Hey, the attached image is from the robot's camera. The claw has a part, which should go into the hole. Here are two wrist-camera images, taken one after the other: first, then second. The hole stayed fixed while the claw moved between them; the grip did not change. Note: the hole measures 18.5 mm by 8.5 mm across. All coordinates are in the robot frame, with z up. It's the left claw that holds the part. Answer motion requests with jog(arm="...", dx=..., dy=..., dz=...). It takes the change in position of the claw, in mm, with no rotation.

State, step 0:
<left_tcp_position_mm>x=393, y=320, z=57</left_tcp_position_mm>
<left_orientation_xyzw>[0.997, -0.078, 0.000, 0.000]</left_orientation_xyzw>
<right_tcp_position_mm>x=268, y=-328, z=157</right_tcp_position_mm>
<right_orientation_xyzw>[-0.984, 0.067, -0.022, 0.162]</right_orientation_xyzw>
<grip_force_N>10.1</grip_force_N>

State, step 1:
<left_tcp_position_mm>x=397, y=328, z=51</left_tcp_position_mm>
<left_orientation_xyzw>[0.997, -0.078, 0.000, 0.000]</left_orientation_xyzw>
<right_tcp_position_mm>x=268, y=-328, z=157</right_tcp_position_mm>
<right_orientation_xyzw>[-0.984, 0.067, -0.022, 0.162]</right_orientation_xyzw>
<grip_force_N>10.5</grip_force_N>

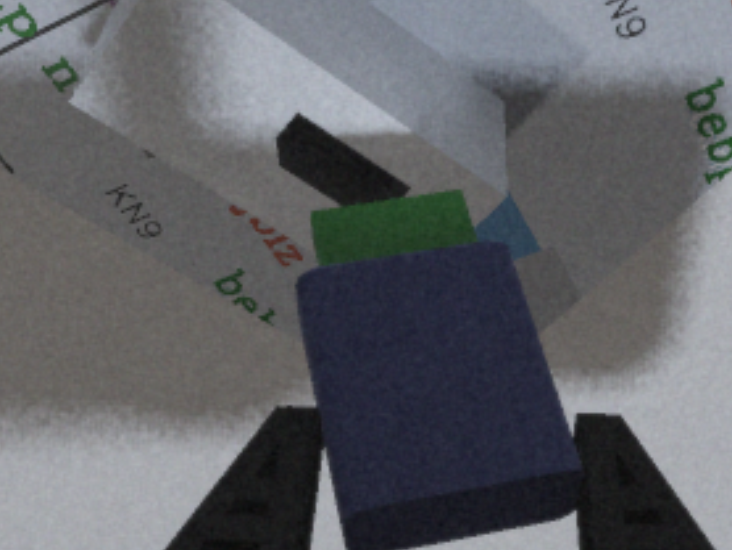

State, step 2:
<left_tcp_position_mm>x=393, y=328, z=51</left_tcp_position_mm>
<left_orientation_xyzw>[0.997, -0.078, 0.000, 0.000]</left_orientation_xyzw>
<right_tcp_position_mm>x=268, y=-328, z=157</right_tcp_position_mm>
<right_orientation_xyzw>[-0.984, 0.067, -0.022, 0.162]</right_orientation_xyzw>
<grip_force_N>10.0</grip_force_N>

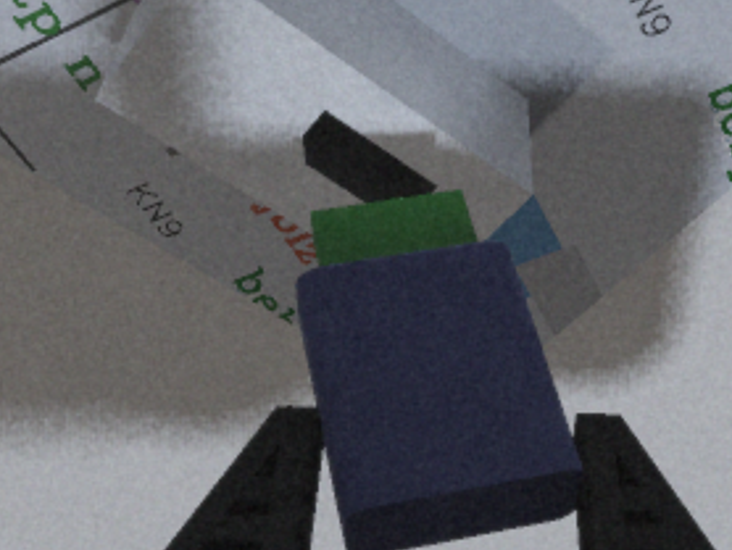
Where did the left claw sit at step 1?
x=397, y=328, z=51
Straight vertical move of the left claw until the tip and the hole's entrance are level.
jog(arm="left", dx=0, dy=0, dz=-19)
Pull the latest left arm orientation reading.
[0.997, -0.078, 0.000, 0.000]
